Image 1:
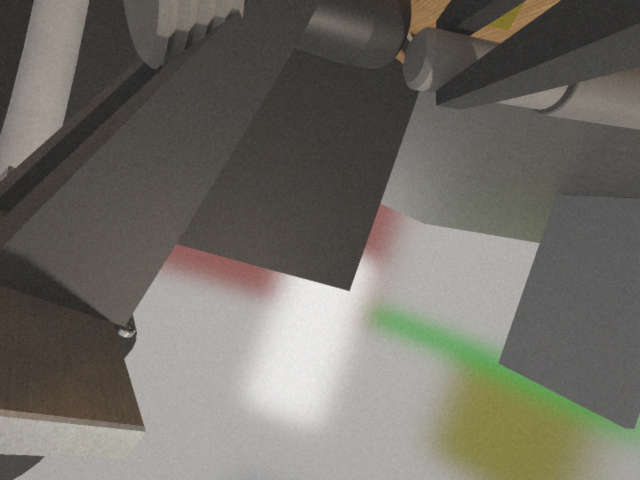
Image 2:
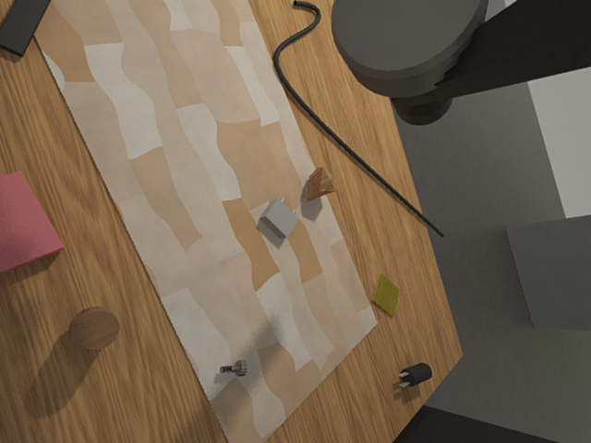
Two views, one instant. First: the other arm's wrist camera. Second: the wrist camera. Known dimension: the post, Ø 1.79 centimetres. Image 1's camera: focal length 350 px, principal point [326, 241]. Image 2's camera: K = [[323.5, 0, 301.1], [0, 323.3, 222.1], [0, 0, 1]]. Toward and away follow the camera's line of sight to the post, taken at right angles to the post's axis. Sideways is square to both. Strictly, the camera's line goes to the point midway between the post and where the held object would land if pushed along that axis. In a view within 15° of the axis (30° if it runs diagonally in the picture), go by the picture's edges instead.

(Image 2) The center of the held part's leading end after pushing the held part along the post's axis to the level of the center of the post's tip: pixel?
[424, 97]

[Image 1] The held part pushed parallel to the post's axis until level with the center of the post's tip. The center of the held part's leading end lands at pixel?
[402, 30]

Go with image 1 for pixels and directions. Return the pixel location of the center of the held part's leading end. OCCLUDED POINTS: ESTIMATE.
[381, 25]

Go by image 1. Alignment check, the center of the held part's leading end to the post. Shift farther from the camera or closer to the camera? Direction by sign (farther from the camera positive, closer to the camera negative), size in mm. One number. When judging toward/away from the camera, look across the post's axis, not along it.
-13.6

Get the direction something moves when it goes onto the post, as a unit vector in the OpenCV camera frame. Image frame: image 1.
[0.95, 0.01, 0.30]

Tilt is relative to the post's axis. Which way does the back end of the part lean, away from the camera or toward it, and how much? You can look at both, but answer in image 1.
Toward the camera, 20.9 degrees.

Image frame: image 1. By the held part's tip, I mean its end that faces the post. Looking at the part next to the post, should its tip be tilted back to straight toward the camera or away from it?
Its tip should be tilted back toward the camera.

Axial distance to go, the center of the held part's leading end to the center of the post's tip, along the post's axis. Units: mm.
7.8 mm

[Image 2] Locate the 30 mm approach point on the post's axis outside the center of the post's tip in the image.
[440, 61]

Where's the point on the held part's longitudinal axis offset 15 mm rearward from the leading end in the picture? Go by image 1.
[346, 16]

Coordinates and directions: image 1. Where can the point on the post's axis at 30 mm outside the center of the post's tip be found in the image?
[323, 41]

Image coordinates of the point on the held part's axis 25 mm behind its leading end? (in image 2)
[418, 75]

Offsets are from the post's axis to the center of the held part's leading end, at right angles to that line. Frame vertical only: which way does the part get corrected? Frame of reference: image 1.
Toward the bottom

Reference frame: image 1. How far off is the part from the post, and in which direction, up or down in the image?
7.1 mm up

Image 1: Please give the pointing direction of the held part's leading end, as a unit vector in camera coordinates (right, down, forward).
[0.80, -0.17, 0.58]

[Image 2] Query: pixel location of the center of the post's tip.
[444, 65]

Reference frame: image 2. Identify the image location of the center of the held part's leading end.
[422, 97]

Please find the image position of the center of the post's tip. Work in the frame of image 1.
[414, 58]

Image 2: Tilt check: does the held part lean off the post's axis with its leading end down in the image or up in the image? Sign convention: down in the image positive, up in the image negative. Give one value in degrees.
20.9

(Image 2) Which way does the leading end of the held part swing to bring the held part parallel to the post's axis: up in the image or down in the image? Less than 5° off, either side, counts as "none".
Up
